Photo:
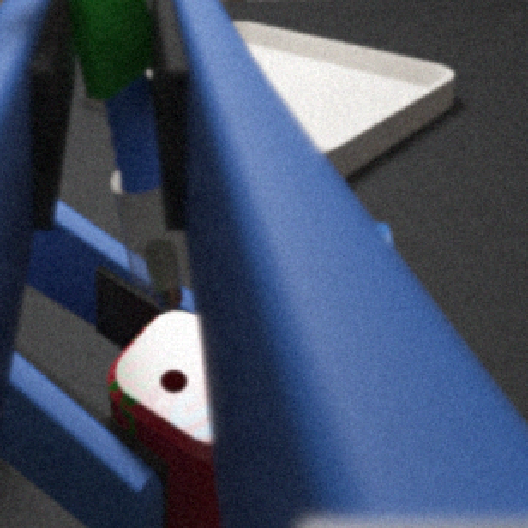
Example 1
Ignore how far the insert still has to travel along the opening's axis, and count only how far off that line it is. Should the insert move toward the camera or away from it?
away
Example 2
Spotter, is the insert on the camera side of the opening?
Yes
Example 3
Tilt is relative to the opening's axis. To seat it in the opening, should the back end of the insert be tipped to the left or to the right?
right
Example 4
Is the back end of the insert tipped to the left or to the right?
left
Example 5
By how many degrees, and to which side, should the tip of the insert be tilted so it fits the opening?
7° to the left
